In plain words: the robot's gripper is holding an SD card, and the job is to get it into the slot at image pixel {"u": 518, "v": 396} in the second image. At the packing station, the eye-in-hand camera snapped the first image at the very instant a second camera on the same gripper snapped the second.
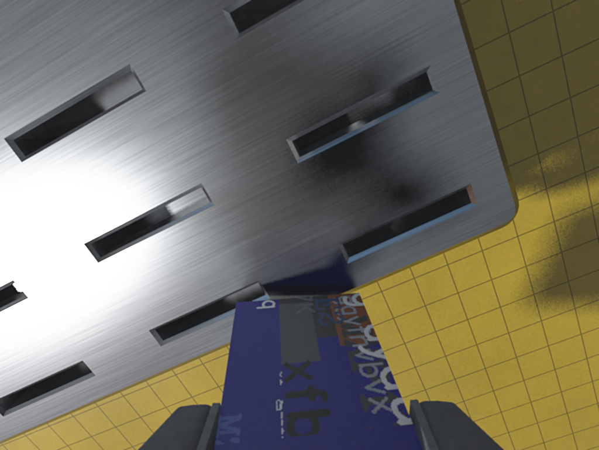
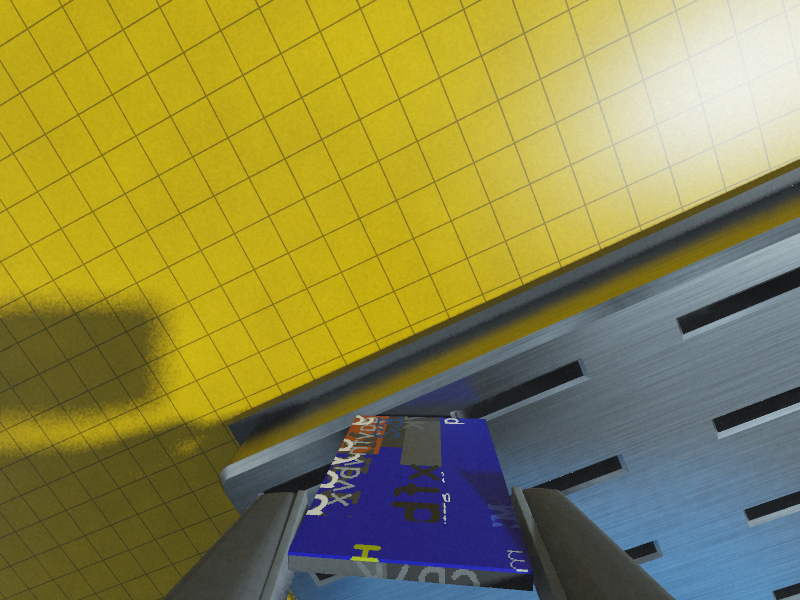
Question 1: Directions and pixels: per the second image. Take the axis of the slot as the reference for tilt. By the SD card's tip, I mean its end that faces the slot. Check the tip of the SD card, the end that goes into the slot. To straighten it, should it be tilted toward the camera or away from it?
Toward the camera
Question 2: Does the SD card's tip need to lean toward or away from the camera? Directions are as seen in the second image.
It needs to lean toward the camera.
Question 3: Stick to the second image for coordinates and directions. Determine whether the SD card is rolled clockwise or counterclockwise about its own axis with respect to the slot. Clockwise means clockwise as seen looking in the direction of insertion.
Clockwise
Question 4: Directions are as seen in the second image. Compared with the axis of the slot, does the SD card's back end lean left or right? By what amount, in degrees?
2° left
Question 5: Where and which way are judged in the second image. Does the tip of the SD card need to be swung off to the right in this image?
No.
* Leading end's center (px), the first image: [298, 301]
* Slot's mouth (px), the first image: [208, 314]
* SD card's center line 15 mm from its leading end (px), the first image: [306, 363]
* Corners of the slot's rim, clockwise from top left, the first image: [153, 331], [257, 284], [265, 296], [161, 342]
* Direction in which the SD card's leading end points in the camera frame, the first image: [-0.09, -0.41, 0.91]
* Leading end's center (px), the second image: [419, 422]
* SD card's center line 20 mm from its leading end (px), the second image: [412, 491]
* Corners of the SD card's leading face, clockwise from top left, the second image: [356, 414], [485, 418], [485, 429], [357, 425]
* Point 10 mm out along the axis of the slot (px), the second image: [538, 426]
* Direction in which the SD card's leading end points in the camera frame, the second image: [0.12, -0.09, 0.99]
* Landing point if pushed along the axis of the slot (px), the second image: [419, 415]
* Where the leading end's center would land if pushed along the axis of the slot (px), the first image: [298, 295]
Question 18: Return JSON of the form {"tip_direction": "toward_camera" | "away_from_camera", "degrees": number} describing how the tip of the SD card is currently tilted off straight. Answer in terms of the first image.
{"tip_direction": "toward_camera", "degrees": 5}
